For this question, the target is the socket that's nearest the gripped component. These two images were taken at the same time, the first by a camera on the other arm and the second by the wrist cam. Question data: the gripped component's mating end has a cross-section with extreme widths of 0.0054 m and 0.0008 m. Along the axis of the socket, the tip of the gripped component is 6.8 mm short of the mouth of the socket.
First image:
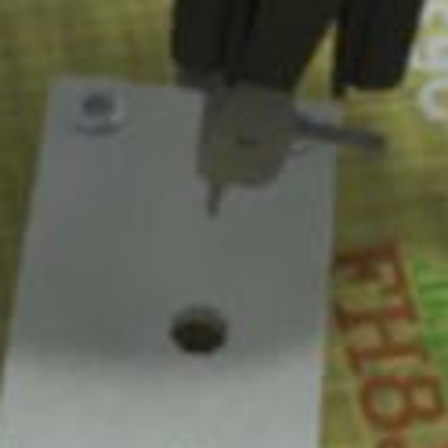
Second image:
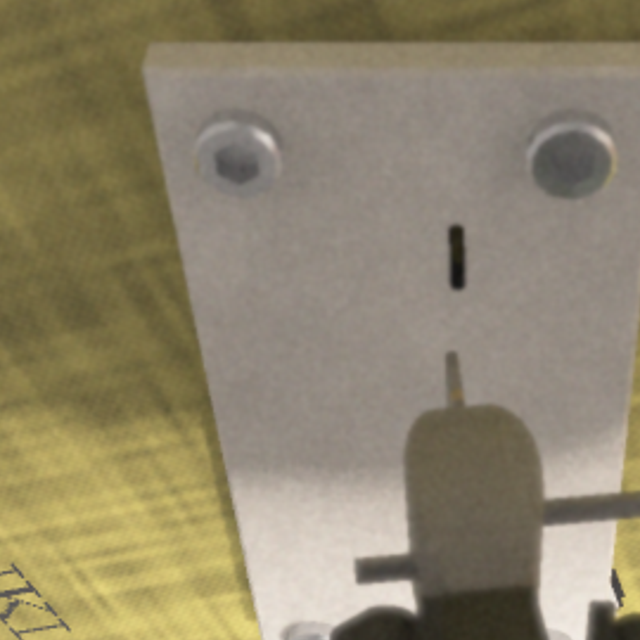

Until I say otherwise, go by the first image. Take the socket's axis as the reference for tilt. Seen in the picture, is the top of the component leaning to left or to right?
right
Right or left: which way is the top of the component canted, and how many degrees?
Right, 9 degrees
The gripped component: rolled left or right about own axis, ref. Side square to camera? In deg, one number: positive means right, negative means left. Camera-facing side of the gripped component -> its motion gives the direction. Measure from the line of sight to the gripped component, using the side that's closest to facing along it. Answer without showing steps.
13
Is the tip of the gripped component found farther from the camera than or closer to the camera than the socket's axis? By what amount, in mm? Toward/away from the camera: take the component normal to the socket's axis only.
closer, 4.9 mm
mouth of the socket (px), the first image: x=214, y=193
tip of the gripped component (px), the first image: x=214, y=193
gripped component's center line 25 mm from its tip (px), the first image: x=278, y=34
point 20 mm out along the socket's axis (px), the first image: x=231, y=72
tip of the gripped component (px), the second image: x=451, y=379
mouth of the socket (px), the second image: x=457, y=258
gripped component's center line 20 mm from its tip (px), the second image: x=485, y=606
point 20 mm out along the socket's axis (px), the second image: x=441, y=471
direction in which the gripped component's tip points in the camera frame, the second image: [-0.08, -0.78, 0.62]
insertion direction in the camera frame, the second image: [0.07, -0.79, 0.61]
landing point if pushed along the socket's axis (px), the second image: x=456, y=313
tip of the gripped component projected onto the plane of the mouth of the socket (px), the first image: x=208, y=231
